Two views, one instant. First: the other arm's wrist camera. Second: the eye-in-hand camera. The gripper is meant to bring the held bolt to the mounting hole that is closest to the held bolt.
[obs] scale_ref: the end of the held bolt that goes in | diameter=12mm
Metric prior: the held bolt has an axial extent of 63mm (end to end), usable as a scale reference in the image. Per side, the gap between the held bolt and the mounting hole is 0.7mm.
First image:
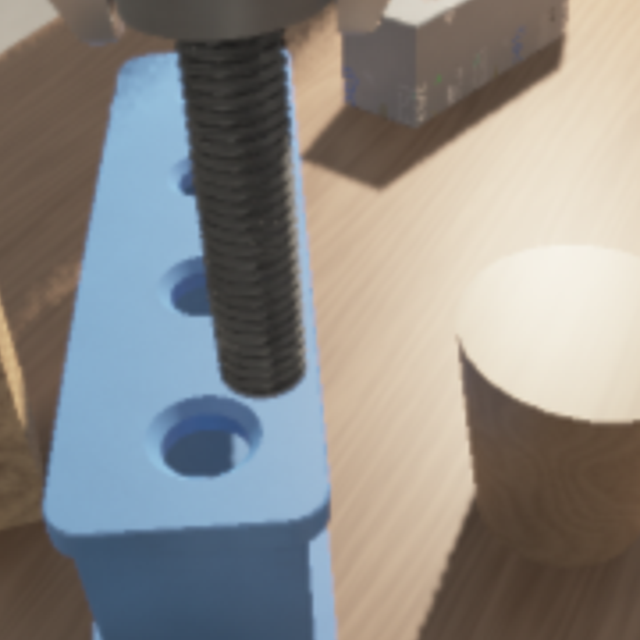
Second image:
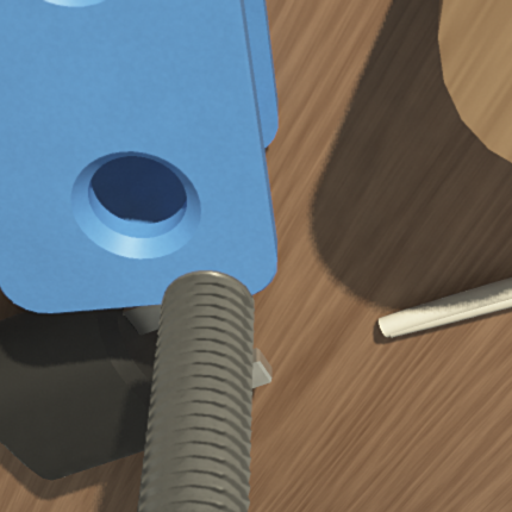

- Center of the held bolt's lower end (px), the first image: (263, 371)
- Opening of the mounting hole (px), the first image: (203, 435)
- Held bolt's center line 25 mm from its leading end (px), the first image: (247, 214)
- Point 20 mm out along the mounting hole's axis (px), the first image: (186, 329)
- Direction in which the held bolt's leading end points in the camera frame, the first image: [0.06, 0.70, 0.71]
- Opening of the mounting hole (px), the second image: (136, 207)
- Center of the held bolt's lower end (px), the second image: (208, 303)
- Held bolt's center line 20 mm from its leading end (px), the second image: (199, 423)
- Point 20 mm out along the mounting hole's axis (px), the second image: (120, 307)
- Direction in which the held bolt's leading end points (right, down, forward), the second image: [0.00, -0.76, 0.65]
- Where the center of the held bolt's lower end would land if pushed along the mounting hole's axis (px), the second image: (214, 227)
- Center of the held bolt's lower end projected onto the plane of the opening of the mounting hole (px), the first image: (271, 452)
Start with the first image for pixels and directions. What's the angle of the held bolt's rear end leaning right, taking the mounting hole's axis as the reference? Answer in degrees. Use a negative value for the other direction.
0
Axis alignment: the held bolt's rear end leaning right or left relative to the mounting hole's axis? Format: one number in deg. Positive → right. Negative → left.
0
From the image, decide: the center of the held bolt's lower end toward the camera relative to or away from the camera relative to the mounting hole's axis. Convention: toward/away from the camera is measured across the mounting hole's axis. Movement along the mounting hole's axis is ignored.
Toward
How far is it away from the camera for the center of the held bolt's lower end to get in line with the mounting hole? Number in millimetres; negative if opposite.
5
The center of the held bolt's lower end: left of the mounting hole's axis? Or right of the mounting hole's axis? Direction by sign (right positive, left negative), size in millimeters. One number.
9
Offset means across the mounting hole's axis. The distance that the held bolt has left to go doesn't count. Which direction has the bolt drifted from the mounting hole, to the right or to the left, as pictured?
It has drifted to the right.
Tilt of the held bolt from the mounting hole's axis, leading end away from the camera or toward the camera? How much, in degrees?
Away, 1°
